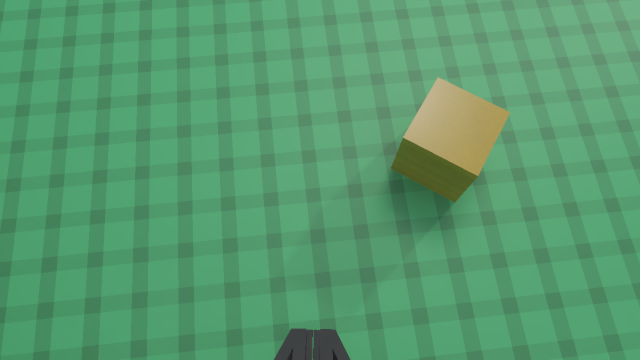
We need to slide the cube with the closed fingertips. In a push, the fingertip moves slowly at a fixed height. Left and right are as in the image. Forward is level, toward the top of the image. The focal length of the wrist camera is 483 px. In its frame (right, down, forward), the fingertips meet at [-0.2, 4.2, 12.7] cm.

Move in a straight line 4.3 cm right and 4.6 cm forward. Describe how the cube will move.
It slides, and turns counterclockwise by about 20° (seen from above).
